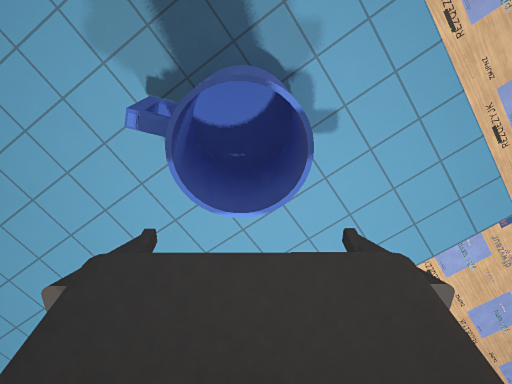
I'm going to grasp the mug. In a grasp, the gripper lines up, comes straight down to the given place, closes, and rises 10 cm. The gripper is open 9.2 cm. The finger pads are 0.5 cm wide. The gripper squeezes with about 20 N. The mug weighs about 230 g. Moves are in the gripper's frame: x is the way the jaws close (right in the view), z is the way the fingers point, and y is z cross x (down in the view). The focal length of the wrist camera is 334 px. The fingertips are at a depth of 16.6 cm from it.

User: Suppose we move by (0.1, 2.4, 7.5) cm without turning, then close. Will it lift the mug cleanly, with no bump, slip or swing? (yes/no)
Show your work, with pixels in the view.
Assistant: Open fingertips: (188, 209) and (314, 209)
Their height above the table: 5.5 cm
Way in: clear.
Between the pads: nothing. They close 0.6 cm to the side of it.
Answer: no

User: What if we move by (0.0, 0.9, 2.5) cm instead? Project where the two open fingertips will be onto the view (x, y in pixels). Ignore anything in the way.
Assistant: (170, 225) and (329, 225)

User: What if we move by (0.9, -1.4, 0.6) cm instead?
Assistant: (176, 204) and (360, 204)

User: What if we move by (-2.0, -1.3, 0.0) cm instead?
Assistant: (112, 212) and (304, 212)

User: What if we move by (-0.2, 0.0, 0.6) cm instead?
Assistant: (157, 229) and (336, 228)

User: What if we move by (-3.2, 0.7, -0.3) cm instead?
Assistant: (91, 250) and (278, 249)

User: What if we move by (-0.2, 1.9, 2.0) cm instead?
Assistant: (166, 246) and (326, 245)

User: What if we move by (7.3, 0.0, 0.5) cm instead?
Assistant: (303, 230) and (480, 229)
